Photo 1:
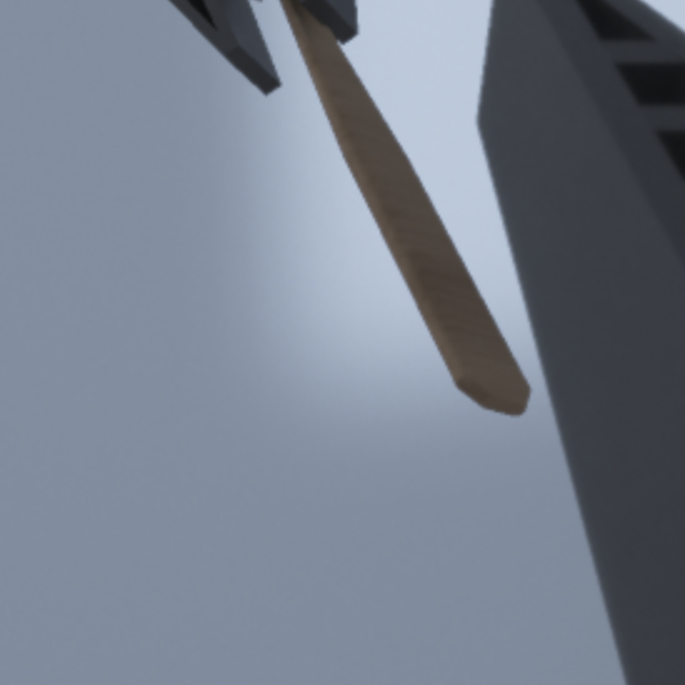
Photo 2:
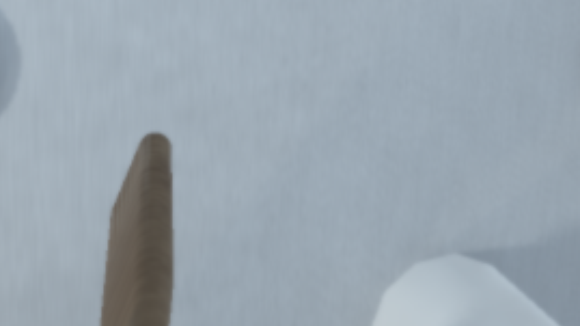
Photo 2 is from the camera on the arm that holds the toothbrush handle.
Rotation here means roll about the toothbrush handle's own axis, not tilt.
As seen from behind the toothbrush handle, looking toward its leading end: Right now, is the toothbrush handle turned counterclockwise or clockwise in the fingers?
clockwise

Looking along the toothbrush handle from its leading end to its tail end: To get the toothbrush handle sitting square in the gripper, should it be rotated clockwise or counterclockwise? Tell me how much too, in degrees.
clockwise, 21 degrees
